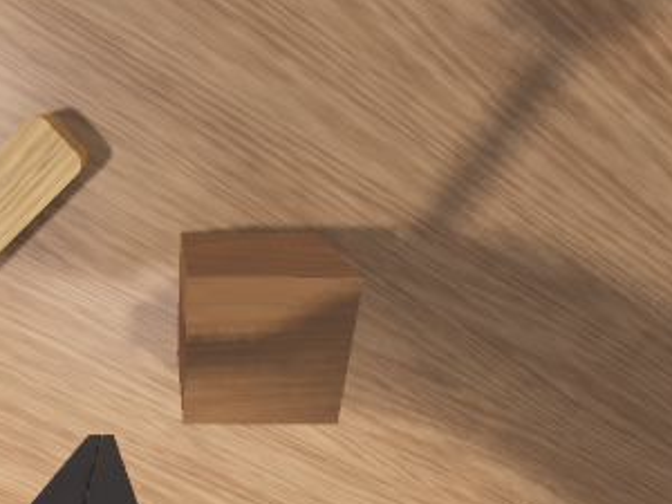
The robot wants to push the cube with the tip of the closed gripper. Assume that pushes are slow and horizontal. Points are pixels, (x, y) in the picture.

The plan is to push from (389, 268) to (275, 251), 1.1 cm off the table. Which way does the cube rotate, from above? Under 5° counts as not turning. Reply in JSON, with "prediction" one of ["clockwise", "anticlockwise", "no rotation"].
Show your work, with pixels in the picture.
In the picture, it goes mostly left.
The center of mass is at (254, 322). Projected to the push's height, it's at (247, 305).
The push's line passes above the center of mass.
Pushing left, above the center of mass, turns it counterclockwise.
Answer: {"prediction": "anticlockwise"}
